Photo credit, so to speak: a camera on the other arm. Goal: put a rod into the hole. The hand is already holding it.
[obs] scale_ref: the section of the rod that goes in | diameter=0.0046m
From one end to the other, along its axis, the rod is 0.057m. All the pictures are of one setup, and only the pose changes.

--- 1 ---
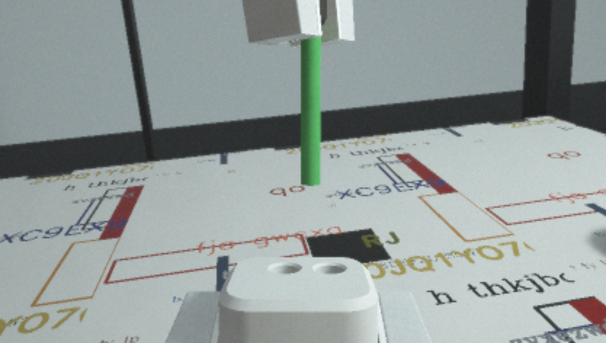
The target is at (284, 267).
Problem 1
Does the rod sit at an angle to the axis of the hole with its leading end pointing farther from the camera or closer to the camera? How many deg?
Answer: 0°
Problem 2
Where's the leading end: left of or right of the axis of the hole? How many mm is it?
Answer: 6 mm right
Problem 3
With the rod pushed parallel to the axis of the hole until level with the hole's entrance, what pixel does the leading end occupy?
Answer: (310, 254)
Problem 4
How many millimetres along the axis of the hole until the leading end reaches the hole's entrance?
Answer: 17 mm

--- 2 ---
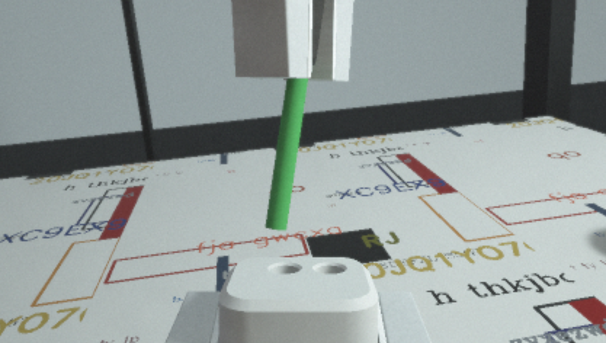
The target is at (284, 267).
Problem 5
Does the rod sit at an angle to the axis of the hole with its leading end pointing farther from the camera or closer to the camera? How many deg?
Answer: 7° closer
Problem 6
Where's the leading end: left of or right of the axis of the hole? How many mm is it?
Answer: 2 mm left
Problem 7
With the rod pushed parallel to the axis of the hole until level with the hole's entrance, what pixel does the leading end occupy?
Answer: (275, 267)
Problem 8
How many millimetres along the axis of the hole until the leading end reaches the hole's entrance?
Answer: 8 mm

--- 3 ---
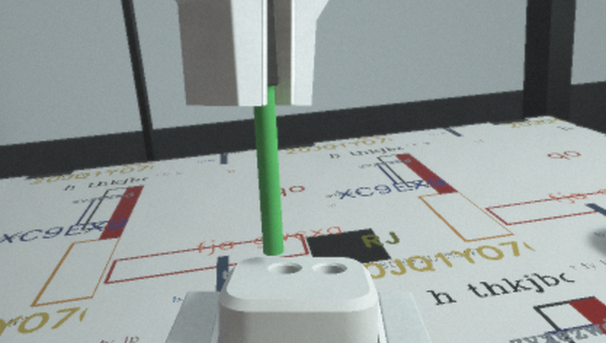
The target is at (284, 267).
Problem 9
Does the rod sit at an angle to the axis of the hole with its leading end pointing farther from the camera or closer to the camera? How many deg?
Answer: 4° farther
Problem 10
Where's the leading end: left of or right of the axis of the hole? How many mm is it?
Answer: 2 mm left
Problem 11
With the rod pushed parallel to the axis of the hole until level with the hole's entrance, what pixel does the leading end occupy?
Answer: (273, 262)
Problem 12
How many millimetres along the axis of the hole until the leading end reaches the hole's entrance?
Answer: 2 mm

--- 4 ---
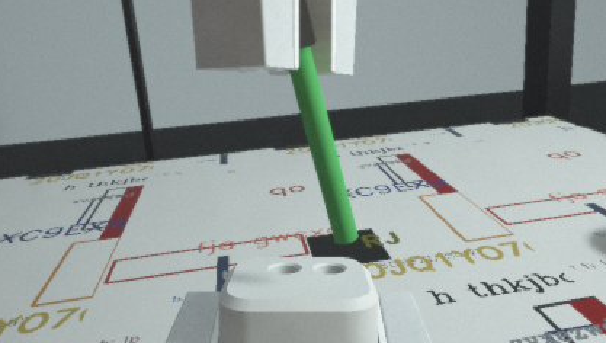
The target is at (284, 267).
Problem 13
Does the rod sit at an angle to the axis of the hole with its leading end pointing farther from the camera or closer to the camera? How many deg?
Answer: 9° farther
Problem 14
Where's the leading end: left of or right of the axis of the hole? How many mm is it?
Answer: 12 mm right
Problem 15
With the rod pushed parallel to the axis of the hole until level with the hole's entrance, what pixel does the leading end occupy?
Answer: (346, 288)
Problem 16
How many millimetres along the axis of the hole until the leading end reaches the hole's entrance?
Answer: 10 mm

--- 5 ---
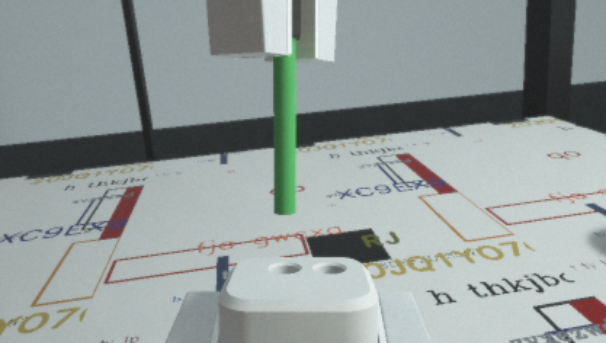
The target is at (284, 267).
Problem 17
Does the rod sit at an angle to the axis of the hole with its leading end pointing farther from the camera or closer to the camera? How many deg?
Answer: 0°
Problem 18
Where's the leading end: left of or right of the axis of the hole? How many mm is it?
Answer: 0 mm
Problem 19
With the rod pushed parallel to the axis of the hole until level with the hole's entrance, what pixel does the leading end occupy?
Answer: (284, 267)
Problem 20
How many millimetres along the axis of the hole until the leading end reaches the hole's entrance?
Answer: 12 mm

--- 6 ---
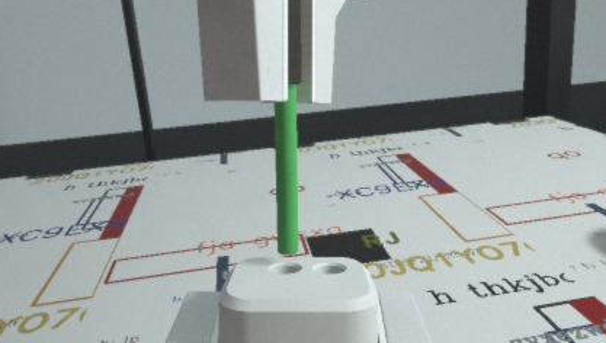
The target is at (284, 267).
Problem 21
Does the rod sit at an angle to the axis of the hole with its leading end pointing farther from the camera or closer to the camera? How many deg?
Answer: 7° farther
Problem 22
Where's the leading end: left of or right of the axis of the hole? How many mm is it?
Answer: 1 mm right
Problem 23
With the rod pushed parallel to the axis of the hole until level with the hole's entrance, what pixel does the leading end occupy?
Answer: (288, 264)
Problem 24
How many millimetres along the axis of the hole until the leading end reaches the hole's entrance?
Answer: 3 mm
